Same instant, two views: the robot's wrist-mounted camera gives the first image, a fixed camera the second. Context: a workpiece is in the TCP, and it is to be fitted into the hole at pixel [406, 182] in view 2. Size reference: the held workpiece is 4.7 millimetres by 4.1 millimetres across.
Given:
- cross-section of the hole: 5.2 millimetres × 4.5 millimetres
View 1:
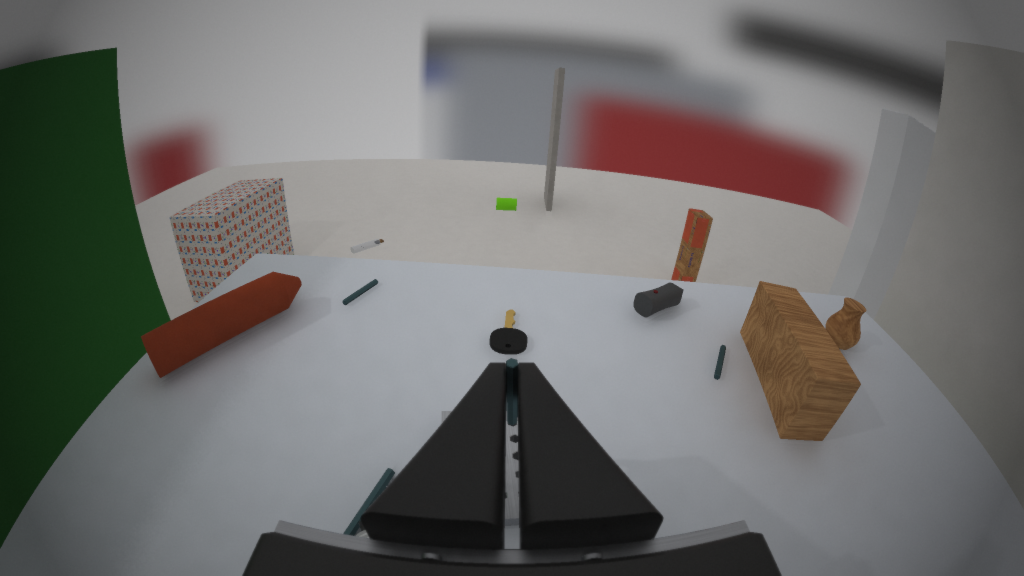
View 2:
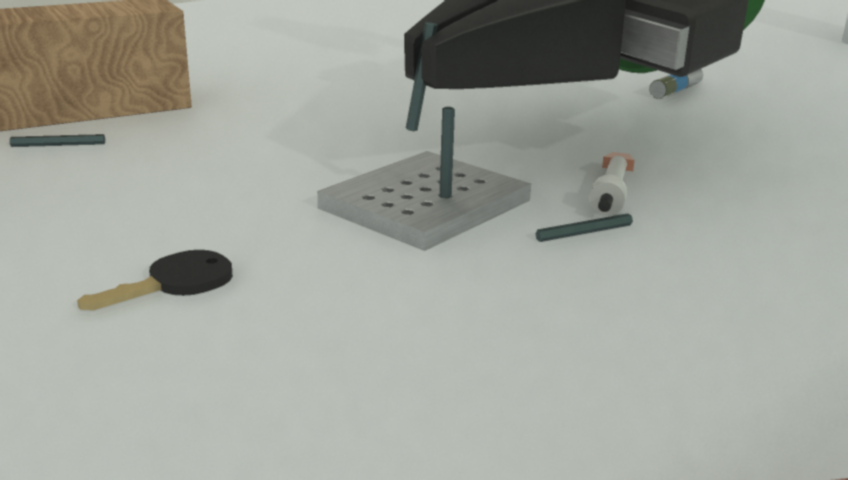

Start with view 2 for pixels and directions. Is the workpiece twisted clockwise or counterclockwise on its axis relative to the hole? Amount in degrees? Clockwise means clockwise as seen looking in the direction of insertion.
counterclockwise, 1 deg

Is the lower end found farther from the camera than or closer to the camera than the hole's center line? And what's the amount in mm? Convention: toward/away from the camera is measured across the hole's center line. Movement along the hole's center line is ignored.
closer, 4.4 mm

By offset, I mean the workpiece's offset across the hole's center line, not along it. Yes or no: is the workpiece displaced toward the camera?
Yes

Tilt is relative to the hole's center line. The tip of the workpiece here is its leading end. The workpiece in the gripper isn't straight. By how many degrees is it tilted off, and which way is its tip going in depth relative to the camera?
4°, tip toward the camera

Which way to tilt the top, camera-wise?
Toward the camera.

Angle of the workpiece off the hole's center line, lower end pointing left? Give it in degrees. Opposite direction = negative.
9

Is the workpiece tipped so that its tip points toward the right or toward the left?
Its tip points toward the left.
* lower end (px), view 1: (512, 421)
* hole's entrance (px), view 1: (517, 455)
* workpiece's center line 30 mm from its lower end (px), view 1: (512, 379)
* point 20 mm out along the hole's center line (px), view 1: (521, 428)
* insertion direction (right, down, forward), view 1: [-0.06, 0.87, 0.49]
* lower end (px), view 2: (411, 129)
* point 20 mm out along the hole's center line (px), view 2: (407, 133)
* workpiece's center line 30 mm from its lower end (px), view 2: (426, 50)
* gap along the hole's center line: 22.7 mm
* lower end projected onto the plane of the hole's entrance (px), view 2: (410, 186)
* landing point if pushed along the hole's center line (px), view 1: (508, 452)

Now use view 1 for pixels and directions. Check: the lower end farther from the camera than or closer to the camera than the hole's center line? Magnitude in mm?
farther, 1.5 mm

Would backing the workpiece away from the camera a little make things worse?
Yes
